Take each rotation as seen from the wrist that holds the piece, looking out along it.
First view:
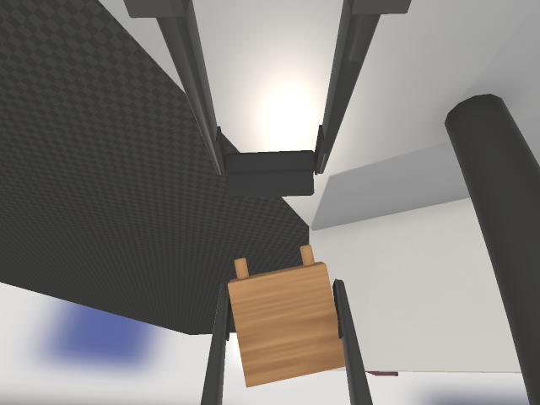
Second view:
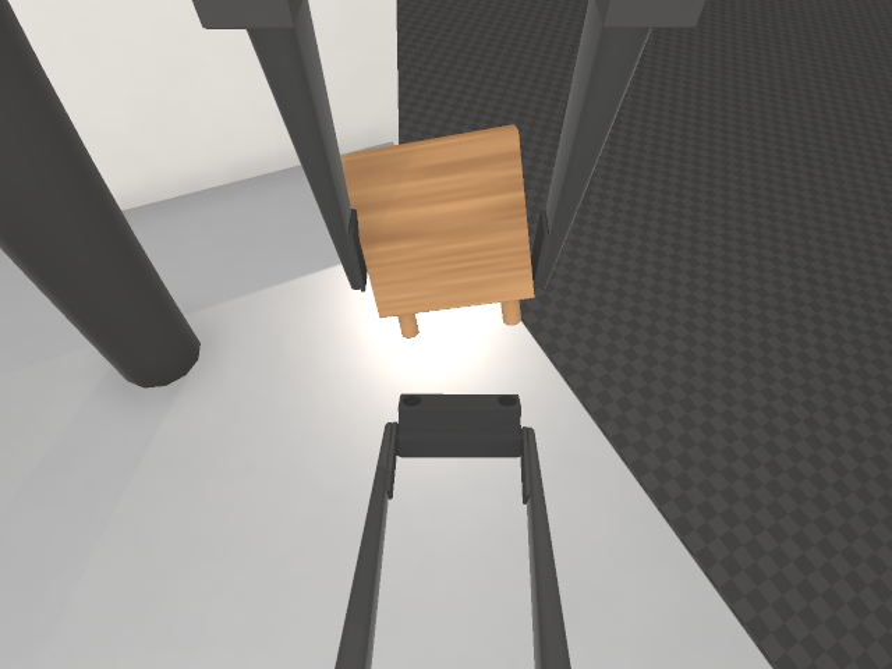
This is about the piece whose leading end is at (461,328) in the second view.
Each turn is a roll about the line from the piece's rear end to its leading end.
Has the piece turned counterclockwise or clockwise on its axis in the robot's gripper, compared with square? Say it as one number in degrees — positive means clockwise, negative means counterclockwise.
3
